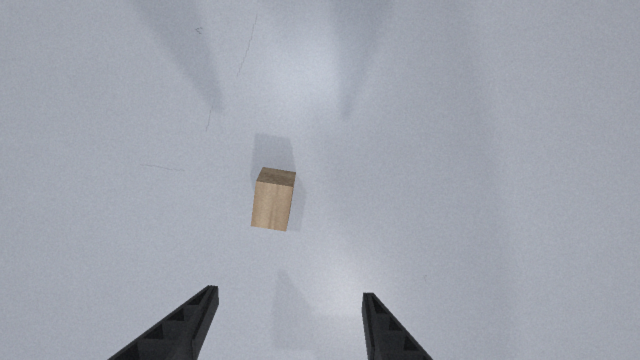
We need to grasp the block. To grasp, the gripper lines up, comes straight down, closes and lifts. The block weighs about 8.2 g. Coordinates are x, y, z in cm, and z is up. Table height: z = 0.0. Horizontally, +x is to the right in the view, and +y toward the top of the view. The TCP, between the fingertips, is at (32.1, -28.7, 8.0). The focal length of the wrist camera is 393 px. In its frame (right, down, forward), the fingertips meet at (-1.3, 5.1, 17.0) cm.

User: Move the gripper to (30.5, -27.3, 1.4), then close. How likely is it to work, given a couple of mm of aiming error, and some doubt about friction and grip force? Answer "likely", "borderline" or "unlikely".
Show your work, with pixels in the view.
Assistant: Open fingertips: (218, 205) and (325, 210)
Their height above the table: 1.4 cm
Way in: clear.
The fingers overlap it by 1.1 cm from their tips.
Width at the pads: 2.0 cm
Once gripped, the pads press on it about 5° from head-on.
Weight: about 8.2 g
Center of mass: (274, 198), 0.5 cm horizontally from the middle of where it's gripped
The pads can hold that.
Answer: likely

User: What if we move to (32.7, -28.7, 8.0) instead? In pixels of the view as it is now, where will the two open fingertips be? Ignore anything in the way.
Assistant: (232, 295) and (376, 301)

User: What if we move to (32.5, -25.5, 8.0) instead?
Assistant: (220, 229) and (373, 236)

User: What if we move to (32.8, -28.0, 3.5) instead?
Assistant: (251, 231) and (367, 236)
